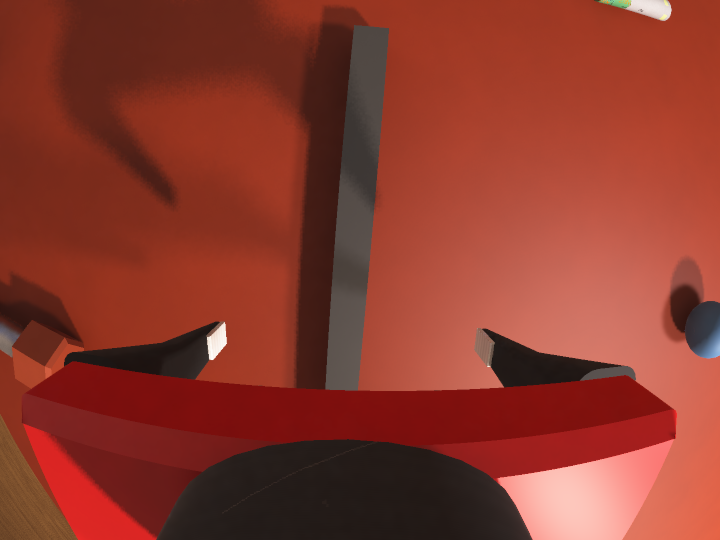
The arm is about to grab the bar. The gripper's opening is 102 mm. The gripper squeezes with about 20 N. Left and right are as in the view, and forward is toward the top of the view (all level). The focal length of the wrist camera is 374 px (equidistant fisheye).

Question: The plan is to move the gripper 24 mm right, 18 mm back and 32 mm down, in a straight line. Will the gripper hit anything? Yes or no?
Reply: No
